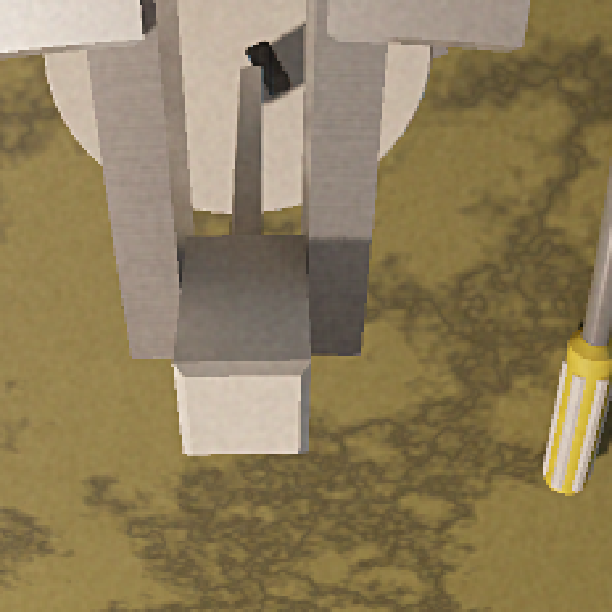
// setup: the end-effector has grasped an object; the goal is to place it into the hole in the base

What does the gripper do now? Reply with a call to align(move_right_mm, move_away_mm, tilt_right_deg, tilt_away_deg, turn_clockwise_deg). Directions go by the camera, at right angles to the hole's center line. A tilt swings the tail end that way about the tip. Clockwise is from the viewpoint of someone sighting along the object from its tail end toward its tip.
align(2.8, -3.2, 0, -2, -26)
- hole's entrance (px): [269, 68]
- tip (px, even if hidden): [251, 90]
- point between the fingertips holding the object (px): [247, 309]
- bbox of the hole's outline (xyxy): [244, 39, 293, 96]
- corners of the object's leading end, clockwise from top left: [243, 68], [259, 68], [259, 112], [244, 112]
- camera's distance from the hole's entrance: 14.9 cm
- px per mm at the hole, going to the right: 6.4
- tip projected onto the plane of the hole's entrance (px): [251, 86]
